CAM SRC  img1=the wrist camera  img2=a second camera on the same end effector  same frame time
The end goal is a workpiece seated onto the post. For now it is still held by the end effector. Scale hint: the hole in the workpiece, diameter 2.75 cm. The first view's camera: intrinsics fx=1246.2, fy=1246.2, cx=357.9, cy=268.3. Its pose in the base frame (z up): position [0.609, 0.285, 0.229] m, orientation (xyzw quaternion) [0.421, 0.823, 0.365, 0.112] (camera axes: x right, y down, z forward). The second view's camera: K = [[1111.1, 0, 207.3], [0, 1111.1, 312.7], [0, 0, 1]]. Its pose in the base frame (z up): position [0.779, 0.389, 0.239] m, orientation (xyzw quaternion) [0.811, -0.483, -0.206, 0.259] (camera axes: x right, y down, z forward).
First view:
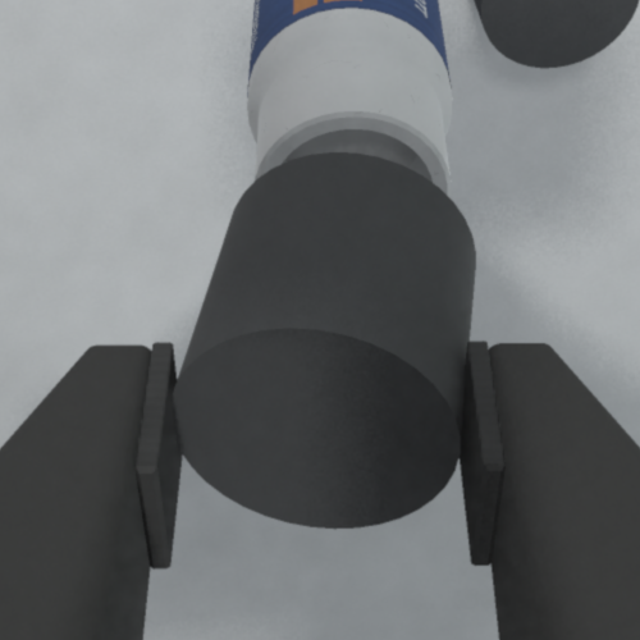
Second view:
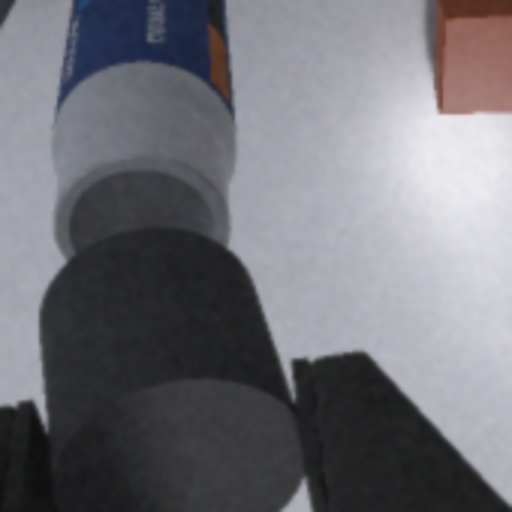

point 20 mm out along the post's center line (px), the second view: [139, 318]
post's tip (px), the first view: [352, 196]
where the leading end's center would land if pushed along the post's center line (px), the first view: [348, 176]
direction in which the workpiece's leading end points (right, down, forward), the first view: [0.13, -0.64, 0.75]
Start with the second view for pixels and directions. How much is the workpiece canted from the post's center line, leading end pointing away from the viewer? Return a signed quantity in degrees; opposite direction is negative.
2
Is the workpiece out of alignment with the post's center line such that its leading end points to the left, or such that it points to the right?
left
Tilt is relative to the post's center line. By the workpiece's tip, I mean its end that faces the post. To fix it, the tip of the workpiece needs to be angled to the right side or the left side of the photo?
It needs to be angled to the right side.
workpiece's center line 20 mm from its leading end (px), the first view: [327, 367]
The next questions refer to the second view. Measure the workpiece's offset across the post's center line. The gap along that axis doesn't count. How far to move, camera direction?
3.1 mm toward the camera.
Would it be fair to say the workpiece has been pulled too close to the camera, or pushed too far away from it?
pushed
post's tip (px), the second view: [142, 231]
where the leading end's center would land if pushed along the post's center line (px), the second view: [150, 247]
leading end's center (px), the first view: [351, 253]
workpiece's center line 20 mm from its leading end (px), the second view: [170, 415]
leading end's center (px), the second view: [149, 317]
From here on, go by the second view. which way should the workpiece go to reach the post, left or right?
left
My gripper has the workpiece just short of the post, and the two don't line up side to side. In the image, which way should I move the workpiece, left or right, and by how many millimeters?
Left, 1.4 mm
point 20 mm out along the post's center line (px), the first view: [356, 295]
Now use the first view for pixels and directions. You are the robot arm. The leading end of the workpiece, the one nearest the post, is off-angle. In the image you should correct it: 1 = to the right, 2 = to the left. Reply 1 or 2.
2
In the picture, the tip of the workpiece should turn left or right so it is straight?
left
